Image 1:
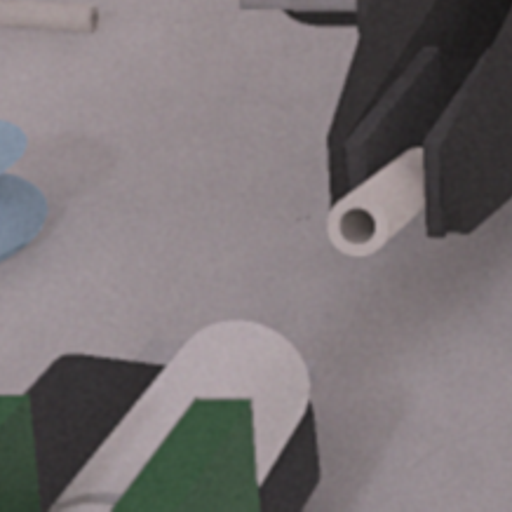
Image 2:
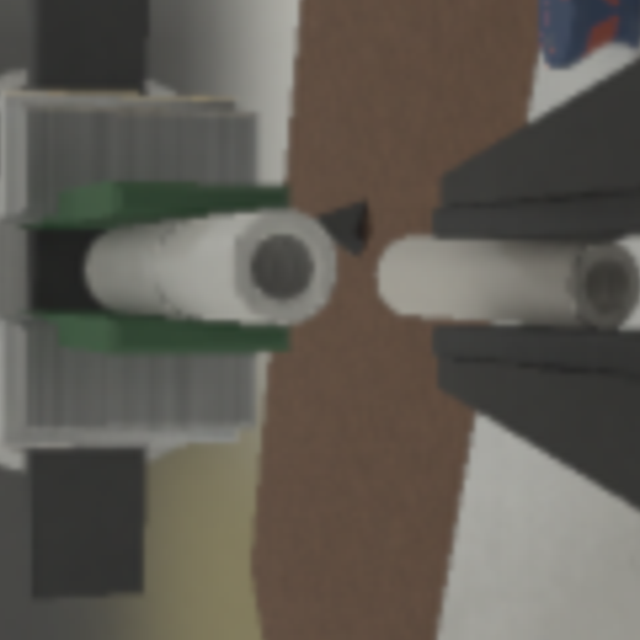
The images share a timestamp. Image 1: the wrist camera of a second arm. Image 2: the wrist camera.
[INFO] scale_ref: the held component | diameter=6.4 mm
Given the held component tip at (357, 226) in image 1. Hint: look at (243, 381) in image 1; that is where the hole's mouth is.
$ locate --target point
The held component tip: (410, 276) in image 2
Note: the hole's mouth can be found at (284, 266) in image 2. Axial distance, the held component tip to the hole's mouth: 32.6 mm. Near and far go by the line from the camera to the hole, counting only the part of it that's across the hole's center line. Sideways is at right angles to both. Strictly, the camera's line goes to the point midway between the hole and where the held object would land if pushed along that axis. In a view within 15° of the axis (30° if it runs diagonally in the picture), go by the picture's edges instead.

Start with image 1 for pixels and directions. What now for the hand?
Swing the held component's tail end 6 deg to the left and 6 deg toward the viewer, pivoting on its leading end. Shift the held component 1.2 mm away from the viewer. Then push it straight in.
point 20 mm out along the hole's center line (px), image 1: (312, 283)
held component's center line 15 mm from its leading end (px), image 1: (396, 194)
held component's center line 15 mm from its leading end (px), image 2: (517, 281)
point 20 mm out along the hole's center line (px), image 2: (360, 265)
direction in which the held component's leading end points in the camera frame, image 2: [-0.44, -0.02, 0.90]
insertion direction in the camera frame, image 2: [-0.30, 0.01, 0.95]
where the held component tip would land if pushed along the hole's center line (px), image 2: (277, 276)
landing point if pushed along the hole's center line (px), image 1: (254, 373)

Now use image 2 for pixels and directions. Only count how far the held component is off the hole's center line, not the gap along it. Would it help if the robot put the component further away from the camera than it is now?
Yes
